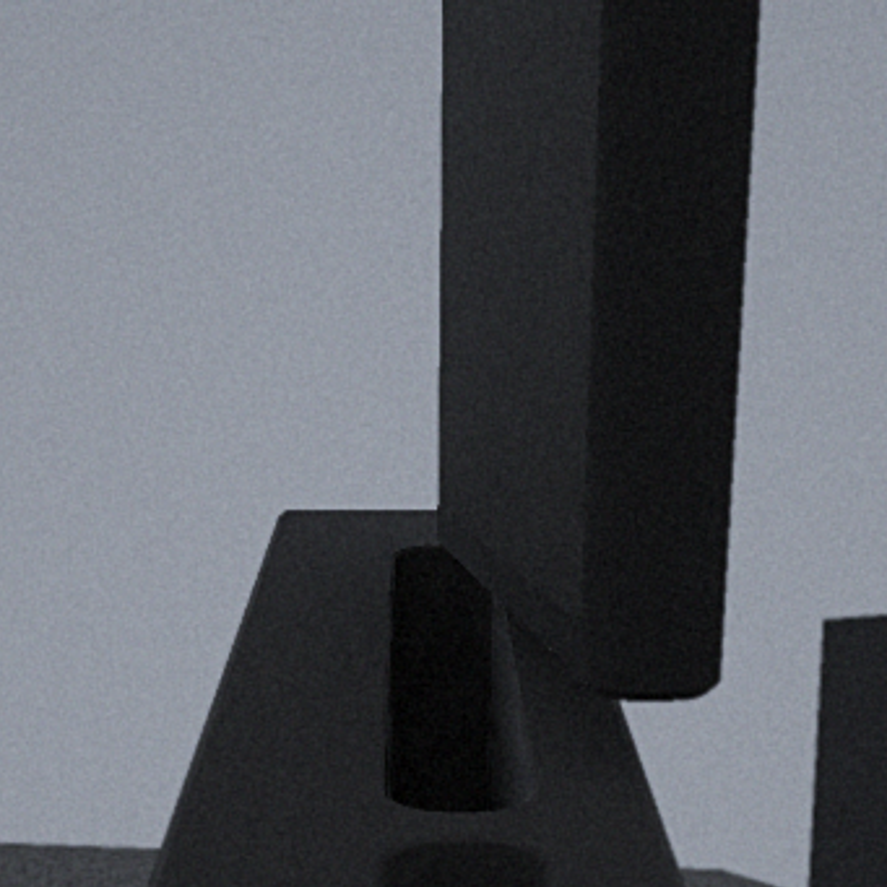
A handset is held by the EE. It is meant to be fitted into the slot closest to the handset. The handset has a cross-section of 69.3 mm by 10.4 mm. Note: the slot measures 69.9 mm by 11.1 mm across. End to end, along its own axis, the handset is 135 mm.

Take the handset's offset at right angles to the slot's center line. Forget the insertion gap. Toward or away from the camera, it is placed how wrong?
Too far away from the camera

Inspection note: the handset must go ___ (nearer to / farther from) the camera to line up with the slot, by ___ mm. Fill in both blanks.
Nearer to, 2.8 mm

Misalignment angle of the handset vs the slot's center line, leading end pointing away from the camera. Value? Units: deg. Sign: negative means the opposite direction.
-6

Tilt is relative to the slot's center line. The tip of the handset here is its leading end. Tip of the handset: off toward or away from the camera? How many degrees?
Toward, 6°

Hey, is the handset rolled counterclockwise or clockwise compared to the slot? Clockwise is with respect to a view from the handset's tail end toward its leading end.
Counterclockwise

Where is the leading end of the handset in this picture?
[548, 604]

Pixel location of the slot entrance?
[449, 646]

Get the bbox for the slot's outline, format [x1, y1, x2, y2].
[383, 546, 530, 808]

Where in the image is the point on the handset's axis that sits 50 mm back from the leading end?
[564, 35]

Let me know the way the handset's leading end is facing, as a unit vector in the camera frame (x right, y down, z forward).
[-0.01, 0.97, 0.25]

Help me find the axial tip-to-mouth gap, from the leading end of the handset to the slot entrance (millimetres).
3.4 mm

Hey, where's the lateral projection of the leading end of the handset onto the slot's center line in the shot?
[449, 611]
